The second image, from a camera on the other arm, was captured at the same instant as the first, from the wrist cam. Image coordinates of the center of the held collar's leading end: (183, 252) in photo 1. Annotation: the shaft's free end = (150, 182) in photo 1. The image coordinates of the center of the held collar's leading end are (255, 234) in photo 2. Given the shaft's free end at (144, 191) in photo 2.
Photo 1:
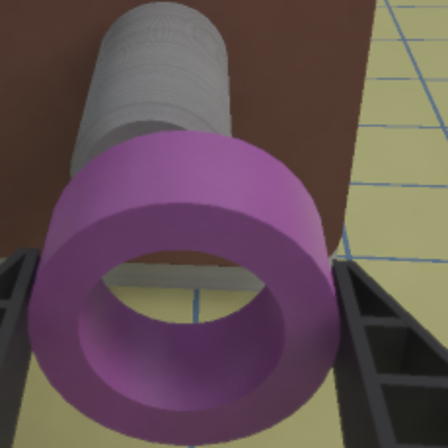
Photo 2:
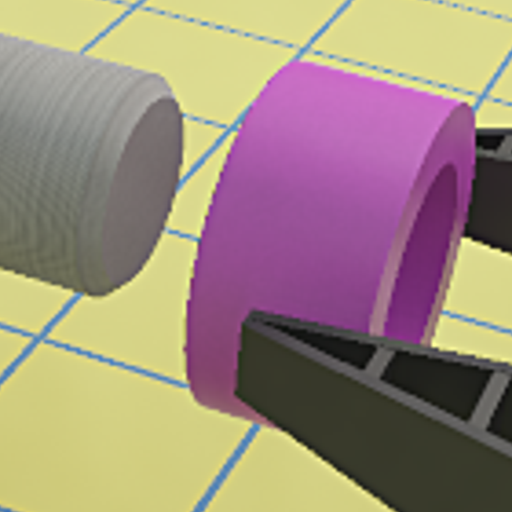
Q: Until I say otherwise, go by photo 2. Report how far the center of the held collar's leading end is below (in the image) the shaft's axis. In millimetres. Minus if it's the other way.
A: 1.2
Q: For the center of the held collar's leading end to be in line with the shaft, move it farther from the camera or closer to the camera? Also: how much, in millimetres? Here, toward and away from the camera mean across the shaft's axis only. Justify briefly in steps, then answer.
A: Photo 2: leading end at (255, 234), shaft at (144, 191)
Photo 1: leading end at (183, 252), shaft at (150, 182)
Let g be the gap along the axis, d the offset away from photo 2's camera, and s the offset downward in photo 2
s ≈ 1.2 mm
In photo 2 it looks 12.9 mm out along the axis: 0.94 g + 0.33 d = 12.9
In photo 1 it looks 5.8 mm across the axis (right is positive): 0.87 d - 0.49 s = 5.8
Solving: g = 11.1 mm, d = 7.3 mm
Answer: 7.3 mm closer
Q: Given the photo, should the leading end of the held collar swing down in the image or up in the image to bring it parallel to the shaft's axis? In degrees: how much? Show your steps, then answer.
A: Leading end at (255, 234)
10 mm back along its center line: (341, 258)
If it were straight, that would be at (341, 258)
The difference has a component of 0.0 px up in the image
At about 9.27 px/mm, that's 0.0 / 9.27 = 0.0 mm
Its rear end leans asin(0.0 / 10) = 0° that way
Answer: 0°
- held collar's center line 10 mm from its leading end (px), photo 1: (182, 293)
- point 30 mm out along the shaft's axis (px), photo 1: (138, 301)
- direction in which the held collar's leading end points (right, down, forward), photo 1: [0.12, -0.54, 0.83]
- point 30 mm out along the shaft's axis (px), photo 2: (409, 266)
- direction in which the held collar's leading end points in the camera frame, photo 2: [-0.93, -0.27, 0.26]
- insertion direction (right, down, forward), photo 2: [-0.93, -0.27, 0.26]
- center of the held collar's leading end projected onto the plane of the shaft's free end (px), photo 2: (162, 207)
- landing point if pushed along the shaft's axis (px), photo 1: (185, 211)
